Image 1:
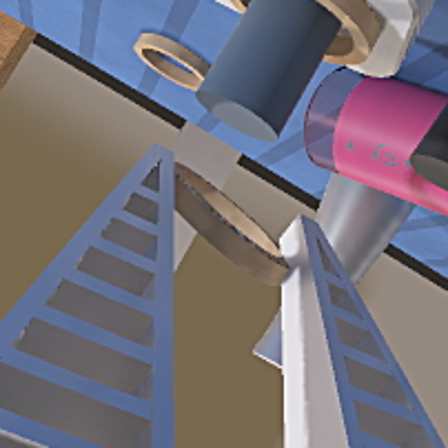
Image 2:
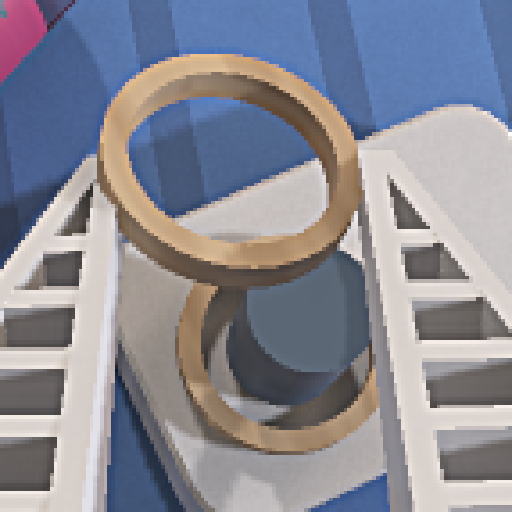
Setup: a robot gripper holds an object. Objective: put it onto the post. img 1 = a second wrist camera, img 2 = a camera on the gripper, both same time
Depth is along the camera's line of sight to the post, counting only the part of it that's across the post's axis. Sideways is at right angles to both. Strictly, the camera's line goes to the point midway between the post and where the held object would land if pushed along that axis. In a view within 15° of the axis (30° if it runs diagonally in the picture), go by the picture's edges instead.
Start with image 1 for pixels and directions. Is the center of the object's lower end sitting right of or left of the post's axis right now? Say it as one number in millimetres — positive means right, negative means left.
9
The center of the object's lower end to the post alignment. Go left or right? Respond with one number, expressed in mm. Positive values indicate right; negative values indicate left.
-9
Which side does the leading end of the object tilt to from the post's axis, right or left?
Right
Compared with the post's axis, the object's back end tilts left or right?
Left
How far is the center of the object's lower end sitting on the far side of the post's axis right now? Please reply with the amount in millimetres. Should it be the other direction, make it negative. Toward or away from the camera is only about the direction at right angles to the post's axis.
16
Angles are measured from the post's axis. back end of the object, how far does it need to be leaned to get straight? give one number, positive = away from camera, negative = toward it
-17°
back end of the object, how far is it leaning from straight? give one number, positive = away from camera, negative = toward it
+17°
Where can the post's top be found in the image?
[236, 116]
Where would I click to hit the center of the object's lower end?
[232, 213]
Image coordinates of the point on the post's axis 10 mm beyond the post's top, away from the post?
[208, 163]
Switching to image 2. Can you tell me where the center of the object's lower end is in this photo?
[225, 178]
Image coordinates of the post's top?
[313, 307]
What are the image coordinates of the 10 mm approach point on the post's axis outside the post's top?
[326, 288]
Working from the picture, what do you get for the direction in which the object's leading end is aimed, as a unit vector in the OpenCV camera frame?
[-0.23, 0.55, 0.80]
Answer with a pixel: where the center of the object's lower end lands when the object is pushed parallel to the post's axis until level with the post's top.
[215, 210]
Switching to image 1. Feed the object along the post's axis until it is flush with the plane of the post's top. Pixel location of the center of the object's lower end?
[265, 155]
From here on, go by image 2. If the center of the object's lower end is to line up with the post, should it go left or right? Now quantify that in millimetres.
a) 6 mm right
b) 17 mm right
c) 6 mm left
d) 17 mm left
b
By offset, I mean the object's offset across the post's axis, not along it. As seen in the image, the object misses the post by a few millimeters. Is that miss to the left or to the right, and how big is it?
To the left, 17 mm
